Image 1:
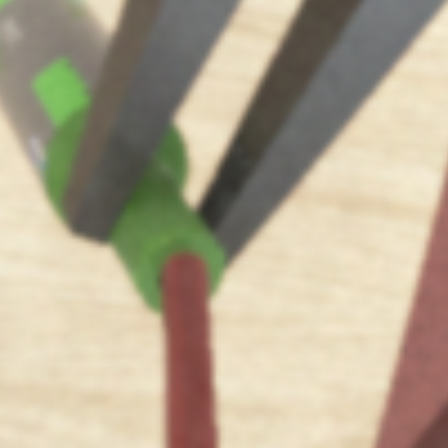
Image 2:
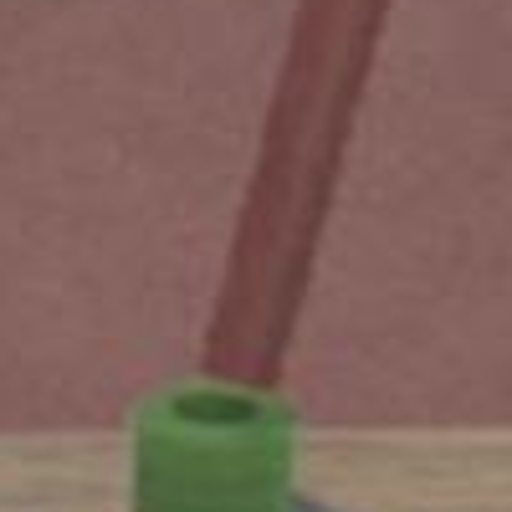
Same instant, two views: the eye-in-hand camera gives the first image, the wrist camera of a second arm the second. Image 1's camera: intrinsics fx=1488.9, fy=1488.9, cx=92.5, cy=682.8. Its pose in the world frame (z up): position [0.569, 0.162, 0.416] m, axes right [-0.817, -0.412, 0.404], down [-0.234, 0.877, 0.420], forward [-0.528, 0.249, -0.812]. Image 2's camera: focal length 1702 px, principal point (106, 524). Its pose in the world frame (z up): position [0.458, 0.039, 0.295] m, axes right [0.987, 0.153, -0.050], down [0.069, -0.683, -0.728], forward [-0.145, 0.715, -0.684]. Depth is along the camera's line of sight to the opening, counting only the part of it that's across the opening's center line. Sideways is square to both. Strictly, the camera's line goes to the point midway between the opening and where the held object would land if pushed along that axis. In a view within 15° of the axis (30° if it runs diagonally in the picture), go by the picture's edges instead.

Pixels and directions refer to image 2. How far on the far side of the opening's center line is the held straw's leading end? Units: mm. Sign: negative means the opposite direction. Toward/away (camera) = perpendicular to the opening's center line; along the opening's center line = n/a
-2.1
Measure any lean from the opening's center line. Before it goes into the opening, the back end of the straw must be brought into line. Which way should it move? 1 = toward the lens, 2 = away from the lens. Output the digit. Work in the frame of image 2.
1
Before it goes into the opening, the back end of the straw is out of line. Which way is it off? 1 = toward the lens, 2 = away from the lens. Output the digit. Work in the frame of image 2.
2
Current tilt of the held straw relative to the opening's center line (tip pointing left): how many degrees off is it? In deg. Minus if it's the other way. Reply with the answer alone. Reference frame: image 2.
14
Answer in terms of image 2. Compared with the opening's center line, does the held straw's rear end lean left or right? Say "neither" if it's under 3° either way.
Right
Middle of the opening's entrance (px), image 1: (182, 277)
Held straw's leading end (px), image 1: (185, 273)
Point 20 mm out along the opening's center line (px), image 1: (220, 339)
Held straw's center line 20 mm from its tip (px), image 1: (187, 342)
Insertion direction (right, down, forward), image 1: [-0.26, -0.67, 0.70]
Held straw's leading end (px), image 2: (237, 378)
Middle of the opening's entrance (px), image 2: (215, 408)
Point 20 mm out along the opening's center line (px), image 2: (221, 191)
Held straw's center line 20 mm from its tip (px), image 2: (300, 156)
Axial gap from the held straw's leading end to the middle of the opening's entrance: 3.7 mm
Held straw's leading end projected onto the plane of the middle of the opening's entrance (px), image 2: (236, 417)
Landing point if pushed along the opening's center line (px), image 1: (178, 262)
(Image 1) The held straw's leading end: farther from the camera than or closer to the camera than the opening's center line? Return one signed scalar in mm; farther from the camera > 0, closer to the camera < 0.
-2.7
